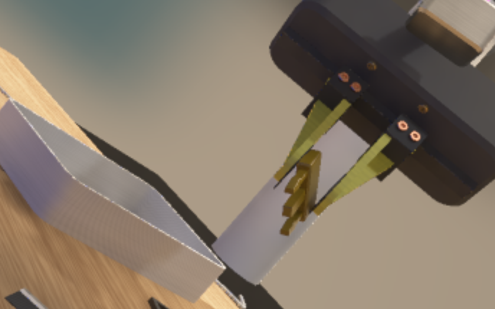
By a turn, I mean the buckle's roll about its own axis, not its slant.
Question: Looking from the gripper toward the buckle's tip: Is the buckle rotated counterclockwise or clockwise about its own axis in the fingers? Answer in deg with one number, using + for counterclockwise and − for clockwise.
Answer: -31.7
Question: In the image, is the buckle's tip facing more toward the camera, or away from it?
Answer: toward
